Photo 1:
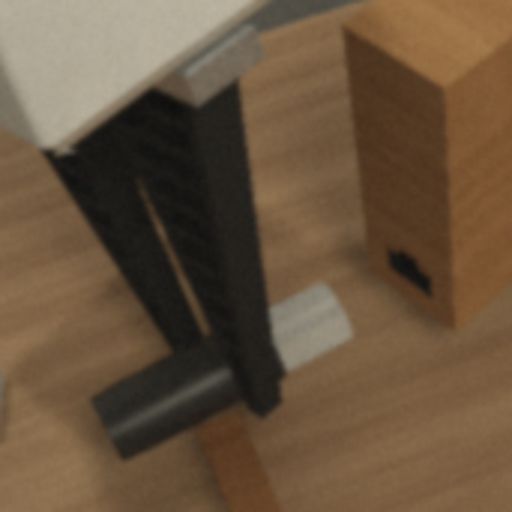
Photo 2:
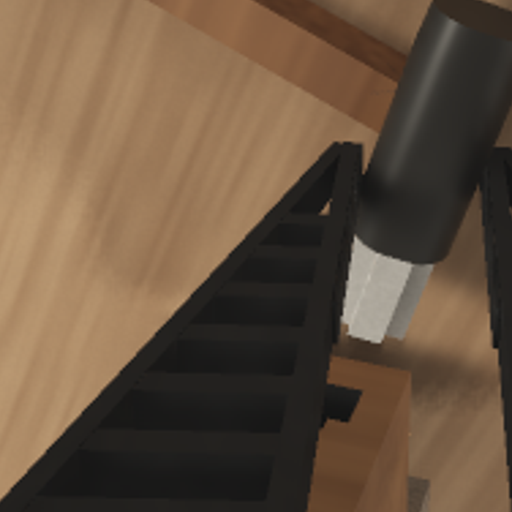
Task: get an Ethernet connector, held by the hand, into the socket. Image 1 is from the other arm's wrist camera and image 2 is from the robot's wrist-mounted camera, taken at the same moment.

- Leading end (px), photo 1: (337, 308)
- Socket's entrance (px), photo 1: (409, 272)
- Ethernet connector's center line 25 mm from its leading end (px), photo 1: (224, 367)
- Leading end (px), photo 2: (366, 315)
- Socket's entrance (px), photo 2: (319, 398)
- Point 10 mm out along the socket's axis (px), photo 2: (319, 344)
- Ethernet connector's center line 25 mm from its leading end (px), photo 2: (421, 178)
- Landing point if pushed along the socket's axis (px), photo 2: (365, 392)
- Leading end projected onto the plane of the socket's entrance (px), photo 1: (387, 265)
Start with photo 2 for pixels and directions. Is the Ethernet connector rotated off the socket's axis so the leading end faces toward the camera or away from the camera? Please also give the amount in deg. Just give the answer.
3° away
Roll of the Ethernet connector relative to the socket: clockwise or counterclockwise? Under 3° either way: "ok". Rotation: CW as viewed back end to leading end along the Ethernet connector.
Counterclockwise
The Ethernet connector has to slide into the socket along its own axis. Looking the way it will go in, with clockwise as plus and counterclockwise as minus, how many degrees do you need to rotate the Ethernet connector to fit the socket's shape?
+14°
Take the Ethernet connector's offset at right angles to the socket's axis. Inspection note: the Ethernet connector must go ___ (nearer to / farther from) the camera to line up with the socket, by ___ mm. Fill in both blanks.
Nearer to, 0.9 mm
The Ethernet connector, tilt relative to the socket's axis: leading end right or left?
Left
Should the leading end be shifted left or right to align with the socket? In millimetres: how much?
7.1 mm left
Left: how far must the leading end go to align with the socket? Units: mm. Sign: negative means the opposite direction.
7.1
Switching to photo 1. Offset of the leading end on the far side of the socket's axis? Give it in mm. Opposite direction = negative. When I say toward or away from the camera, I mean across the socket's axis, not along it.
6.0
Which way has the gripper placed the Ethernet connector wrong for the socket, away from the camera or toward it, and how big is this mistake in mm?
Away from the camera, 6.0 mm.
